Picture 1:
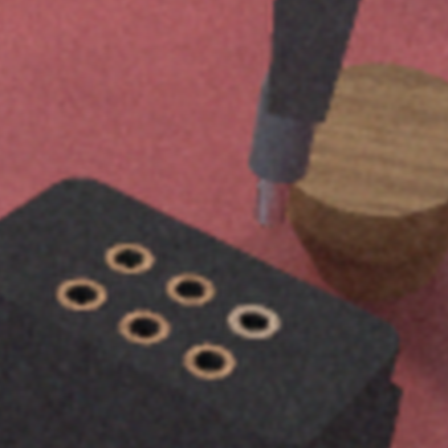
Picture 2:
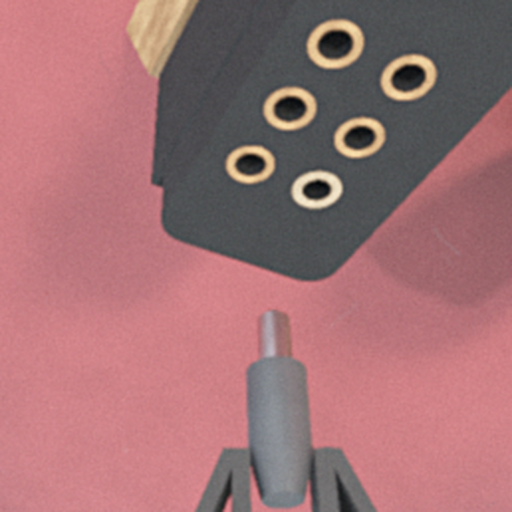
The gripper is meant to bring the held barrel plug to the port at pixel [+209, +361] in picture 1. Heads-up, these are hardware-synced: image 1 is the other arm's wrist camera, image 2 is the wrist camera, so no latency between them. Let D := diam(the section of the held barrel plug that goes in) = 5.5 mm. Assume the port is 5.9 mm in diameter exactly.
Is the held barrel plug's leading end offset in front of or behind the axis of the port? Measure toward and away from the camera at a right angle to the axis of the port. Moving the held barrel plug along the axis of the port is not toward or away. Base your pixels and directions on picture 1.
Behind

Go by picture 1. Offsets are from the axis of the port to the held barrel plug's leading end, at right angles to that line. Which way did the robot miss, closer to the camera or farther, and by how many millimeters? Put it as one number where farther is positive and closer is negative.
+3.1 mm

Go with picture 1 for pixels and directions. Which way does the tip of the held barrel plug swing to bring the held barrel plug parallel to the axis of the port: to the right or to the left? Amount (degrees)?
1° right

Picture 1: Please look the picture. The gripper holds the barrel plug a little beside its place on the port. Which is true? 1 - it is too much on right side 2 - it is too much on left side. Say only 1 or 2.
1
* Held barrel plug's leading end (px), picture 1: (267, 220)
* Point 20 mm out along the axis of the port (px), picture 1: (221, 272)
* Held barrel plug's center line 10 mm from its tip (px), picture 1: (276, 171)
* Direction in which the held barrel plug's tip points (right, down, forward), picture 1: [-0.19, 0.82, 0.53]
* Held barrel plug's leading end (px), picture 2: (273, 316)
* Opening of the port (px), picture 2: (250, 164)
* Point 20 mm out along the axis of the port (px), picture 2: (252, 246)
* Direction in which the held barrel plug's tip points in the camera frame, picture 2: [-0.01, -0.82, 0.58]
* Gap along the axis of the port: 0.0298 m
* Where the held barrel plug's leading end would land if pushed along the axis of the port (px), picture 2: (267, 190)
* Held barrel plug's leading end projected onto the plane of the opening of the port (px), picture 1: (247, 354)

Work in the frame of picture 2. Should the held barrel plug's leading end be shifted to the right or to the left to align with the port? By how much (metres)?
0.0030 m left

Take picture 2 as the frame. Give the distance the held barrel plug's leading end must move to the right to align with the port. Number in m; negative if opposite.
-0.0030
